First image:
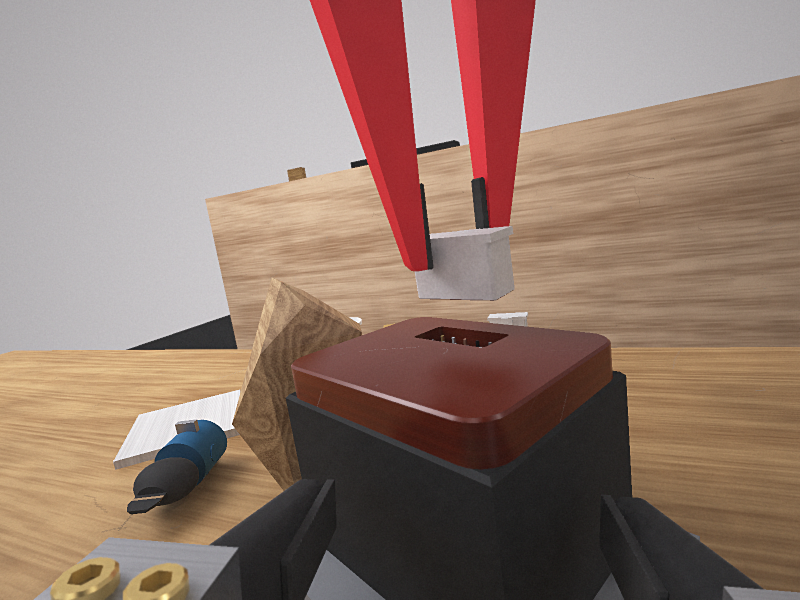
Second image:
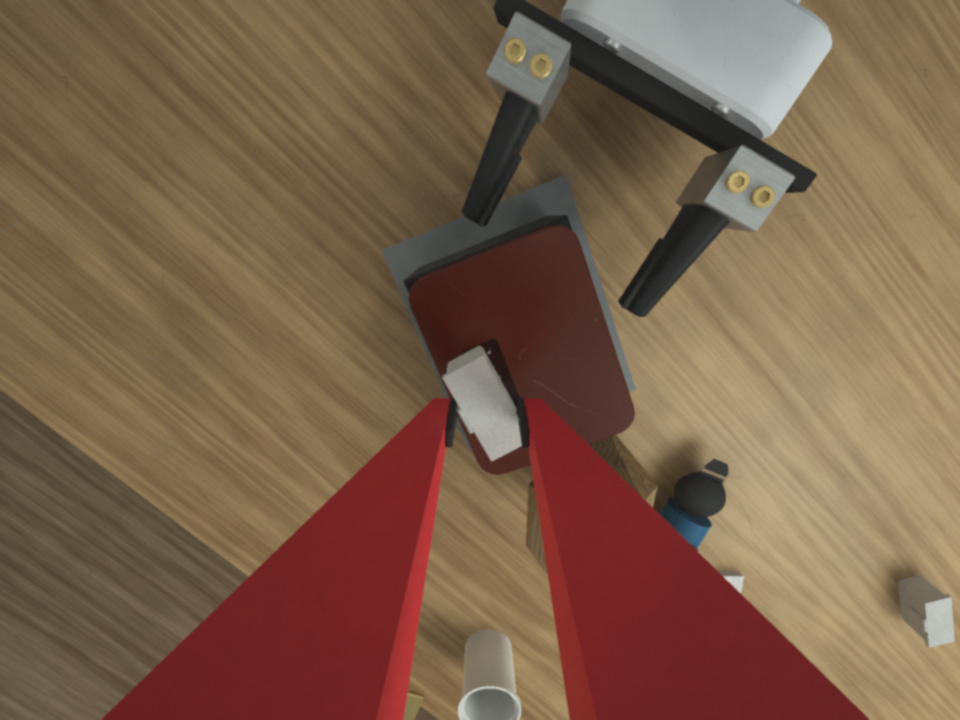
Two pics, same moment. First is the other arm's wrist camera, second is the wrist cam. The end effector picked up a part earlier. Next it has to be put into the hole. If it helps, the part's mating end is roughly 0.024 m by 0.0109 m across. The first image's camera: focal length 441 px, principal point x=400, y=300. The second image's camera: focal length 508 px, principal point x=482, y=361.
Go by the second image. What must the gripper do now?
Swing the part's rear end 2° left, pivoting on its leading end. Roll it 7° clockwise, as seen from its rear end. Shift the part 3 mm right and 1 mm farther from the camera. Then slide it straight in.
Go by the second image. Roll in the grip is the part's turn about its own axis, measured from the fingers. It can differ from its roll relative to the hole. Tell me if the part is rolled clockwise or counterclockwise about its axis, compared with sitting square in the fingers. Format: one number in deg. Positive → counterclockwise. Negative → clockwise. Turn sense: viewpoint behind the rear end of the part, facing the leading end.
28
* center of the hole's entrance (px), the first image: x=459, y=335
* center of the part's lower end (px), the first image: x=465, y=294
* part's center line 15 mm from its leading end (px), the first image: x=457, y=238
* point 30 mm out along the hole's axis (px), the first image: x=445, y=224
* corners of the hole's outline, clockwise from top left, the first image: x=412, y=337, x=440, y=326, x=510, y=334, x=483, y=347
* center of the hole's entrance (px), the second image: x=492, y=381
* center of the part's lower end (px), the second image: x=484, y=390
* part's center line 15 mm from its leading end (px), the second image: x=487, y=408
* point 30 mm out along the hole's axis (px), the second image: x=495, y=420
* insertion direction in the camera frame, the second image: [-0.01, -0.28, 0.96]
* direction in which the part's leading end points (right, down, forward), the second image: [-0.05, -0.24, 0.97]
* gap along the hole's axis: 11 mm
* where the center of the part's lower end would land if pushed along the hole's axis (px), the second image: x=483, y=378
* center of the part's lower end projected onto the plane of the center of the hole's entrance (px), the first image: x=469, y=334
